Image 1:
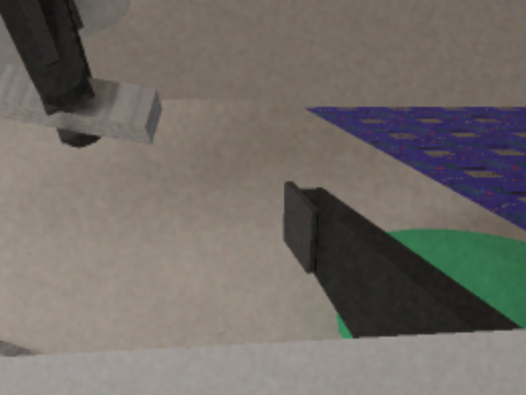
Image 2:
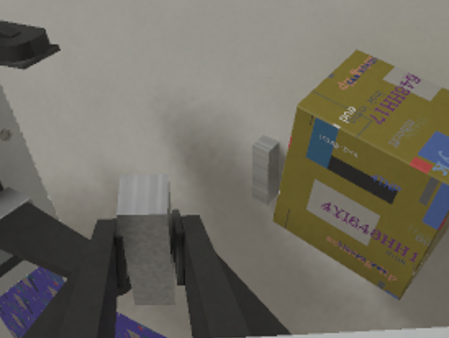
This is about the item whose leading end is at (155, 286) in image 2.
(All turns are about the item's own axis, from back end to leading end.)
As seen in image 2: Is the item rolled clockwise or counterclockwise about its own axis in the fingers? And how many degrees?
5° clockwise
